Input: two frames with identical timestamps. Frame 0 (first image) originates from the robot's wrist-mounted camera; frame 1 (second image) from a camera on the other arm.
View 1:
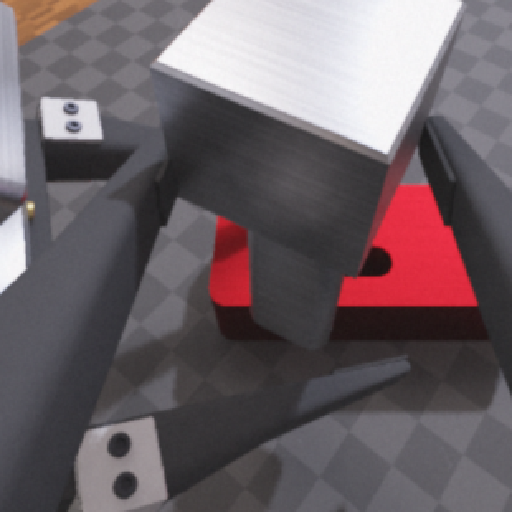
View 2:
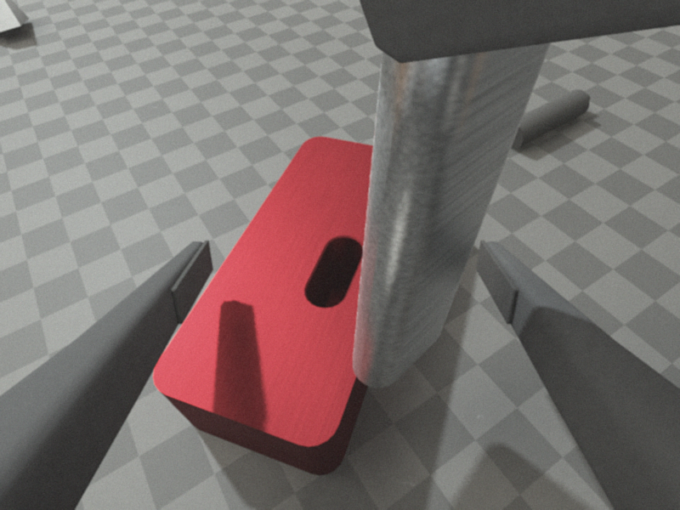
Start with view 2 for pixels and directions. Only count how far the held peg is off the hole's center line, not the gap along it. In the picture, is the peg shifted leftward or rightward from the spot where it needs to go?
It's shifted rightward.
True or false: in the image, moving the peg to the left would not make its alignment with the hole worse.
True
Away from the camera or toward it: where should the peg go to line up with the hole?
Away from it
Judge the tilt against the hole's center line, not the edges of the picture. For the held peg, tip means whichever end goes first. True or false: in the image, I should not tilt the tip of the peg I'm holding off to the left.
True
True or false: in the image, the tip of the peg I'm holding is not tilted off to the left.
False
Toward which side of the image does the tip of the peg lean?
Left
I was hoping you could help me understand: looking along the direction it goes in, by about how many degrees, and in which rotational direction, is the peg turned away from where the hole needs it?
26° clockwise
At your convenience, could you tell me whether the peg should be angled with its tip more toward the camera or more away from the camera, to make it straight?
Away
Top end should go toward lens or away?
toward
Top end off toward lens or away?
away
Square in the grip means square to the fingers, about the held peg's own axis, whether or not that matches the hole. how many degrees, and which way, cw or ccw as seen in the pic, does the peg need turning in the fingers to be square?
26° ccw
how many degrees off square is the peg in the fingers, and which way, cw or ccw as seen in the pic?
26° cw
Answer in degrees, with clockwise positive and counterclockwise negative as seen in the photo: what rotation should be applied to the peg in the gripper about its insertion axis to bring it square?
-26°
